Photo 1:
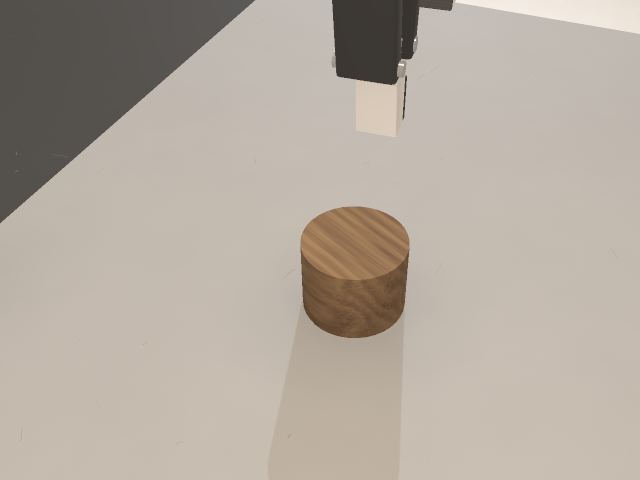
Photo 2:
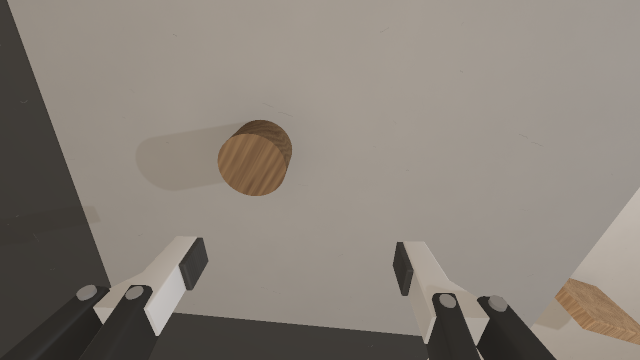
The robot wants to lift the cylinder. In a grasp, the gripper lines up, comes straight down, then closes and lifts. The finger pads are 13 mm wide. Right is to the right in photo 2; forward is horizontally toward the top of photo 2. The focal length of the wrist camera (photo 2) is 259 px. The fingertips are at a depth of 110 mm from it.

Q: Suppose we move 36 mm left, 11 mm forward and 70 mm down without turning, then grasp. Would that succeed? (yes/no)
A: yes

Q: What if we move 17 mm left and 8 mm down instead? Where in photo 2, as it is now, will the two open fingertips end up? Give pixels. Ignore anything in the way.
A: (175, 236) and (351, 240)
